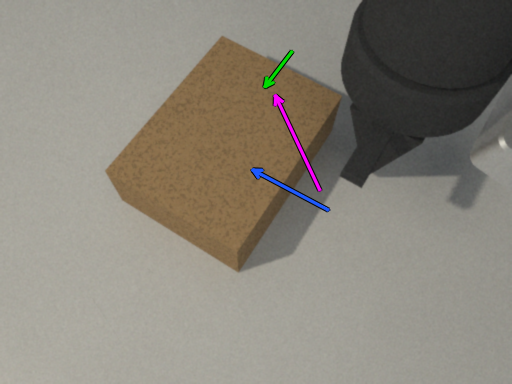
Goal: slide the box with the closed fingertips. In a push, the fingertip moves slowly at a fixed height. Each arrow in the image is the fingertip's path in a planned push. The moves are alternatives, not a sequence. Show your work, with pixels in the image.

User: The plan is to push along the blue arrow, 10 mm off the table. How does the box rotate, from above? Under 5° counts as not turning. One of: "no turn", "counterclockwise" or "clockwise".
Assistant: Center of mass: [229, 149]
Path: [327, 209] to [253, 170]
The line of the push goes through the center of mass.
That leaves almost no lever to turn it.
Answer: no turn

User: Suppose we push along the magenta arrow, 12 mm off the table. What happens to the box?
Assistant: Center of mass: [229, 149]
Path: [319, 189] to [275, 96]
Looking along the push, its line passes 44 mm right of the center of mass.
Pushing on the right turns it counterclockwise.
Answer: It slides, and turns counterclockwise by about 35° (seen from above).
